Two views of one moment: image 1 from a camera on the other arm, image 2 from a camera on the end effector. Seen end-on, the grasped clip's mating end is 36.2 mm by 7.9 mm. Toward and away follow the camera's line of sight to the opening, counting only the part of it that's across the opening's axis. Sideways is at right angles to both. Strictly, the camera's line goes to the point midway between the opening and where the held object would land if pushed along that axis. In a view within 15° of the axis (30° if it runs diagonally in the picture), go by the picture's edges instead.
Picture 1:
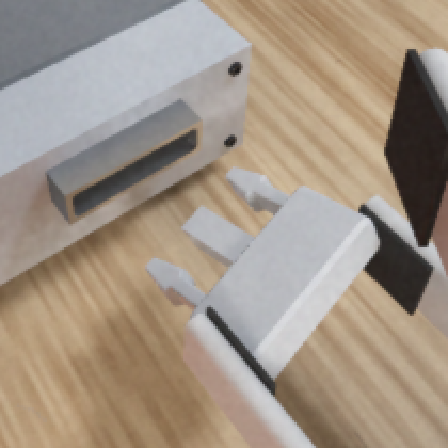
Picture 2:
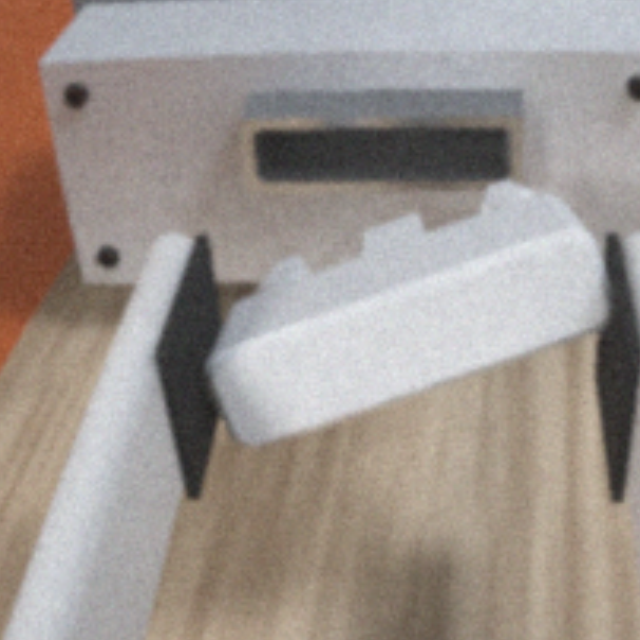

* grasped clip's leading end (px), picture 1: (197, 225)
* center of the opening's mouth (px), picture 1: (137, 171)
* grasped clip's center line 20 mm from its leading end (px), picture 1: (254, 261)
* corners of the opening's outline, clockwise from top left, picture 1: (71, 196), (197, 126), (196, 149), (75, 218)
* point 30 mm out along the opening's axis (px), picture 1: (211, 255)
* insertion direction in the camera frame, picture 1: [-0.57, -0.59, 0.57]
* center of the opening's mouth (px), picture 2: (381, 155)
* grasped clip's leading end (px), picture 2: (401, 249)
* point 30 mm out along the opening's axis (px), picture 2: (365, 274)
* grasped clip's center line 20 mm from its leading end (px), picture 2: (404, 291)
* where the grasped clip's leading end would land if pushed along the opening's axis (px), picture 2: (408, 174)
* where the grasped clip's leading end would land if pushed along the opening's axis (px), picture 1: (150, 172)
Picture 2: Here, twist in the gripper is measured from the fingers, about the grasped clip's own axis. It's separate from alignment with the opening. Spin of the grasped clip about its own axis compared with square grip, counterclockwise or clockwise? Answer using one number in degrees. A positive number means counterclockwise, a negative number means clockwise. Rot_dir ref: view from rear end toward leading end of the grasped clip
19
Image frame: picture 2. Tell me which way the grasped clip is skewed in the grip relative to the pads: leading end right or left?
left
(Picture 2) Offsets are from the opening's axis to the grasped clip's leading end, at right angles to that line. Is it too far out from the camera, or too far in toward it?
Too far out from the camera, 2.7 mm.
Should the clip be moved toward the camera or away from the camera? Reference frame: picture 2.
toward the camera
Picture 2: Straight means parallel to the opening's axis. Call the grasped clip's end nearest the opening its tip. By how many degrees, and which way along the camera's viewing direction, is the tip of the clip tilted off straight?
20° away from the camera
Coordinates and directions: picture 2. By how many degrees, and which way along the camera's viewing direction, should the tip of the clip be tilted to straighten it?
20° toward the camera
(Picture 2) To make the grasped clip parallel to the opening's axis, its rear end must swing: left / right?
left
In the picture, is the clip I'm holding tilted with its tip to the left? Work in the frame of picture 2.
Yes
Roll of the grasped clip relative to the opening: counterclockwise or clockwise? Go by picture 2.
counterclockwise
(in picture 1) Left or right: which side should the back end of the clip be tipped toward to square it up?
Left
